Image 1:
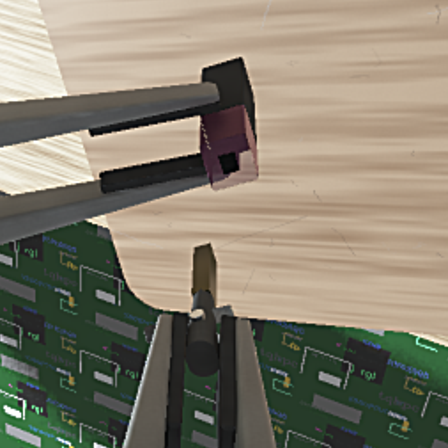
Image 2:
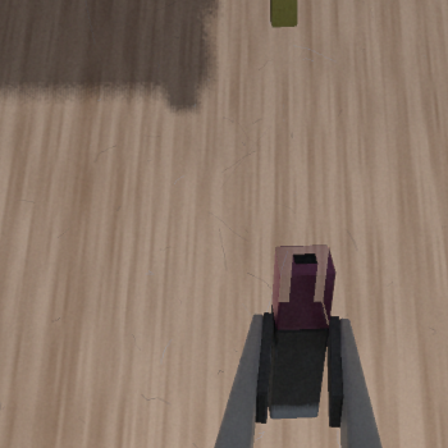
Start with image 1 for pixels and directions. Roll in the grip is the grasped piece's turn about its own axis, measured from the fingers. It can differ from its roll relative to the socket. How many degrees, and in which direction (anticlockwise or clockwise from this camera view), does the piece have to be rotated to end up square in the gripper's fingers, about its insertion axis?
20.3°, clockwise
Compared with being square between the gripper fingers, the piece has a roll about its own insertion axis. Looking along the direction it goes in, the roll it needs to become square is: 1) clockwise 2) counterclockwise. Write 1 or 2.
1
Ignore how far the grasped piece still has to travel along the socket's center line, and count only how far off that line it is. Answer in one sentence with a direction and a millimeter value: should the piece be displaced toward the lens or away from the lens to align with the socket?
It should be displaced 7.0 mm away from the lens.
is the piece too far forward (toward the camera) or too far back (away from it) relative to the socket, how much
too far forward, 7.0 mm
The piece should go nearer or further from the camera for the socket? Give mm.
Further, 7.0 mm.
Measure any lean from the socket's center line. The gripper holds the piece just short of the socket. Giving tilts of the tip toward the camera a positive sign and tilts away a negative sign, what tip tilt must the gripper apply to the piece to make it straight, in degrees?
+3.0°
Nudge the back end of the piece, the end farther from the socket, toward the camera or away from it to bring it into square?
Away from it
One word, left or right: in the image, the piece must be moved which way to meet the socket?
right
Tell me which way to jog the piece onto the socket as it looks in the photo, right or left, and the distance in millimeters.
Right, 4.7 millimeters
